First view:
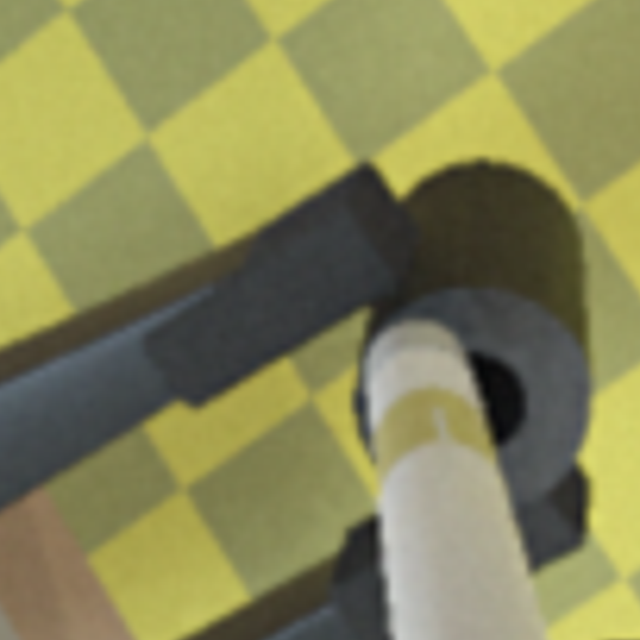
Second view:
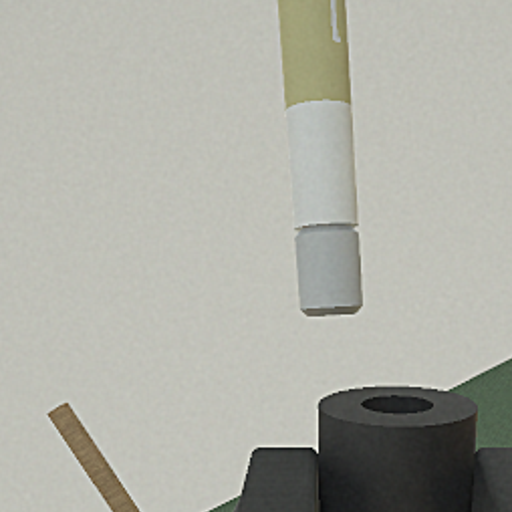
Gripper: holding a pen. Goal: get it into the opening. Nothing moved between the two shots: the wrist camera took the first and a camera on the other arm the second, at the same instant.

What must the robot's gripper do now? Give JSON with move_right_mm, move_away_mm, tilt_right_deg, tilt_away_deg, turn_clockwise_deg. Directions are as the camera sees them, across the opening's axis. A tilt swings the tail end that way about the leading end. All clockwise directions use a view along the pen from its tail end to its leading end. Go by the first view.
{"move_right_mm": 5.1, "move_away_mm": 7.3, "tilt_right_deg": -4, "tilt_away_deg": 8, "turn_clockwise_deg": 0}
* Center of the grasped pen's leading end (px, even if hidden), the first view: (416, 368)
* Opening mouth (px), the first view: (472, 404)
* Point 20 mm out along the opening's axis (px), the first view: (467, 491)
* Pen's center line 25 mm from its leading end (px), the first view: (430, 441)
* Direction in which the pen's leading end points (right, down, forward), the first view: [0.00, -0.34, 0.94]
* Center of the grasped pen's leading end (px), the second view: (331, 315)
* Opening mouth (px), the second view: (397, 404)
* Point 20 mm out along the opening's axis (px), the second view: (401, 251)
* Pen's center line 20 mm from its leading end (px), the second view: (321, 154)
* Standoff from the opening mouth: 11.9 mm
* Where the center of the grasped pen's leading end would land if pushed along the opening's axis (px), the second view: (332, 403)
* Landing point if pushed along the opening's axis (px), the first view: (421, 321)

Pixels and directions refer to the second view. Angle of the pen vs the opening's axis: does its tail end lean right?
No

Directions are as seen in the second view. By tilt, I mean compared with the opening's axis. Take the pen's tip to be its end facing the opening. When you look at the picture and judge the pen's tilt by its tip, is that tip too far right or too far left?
The tip is too far right.
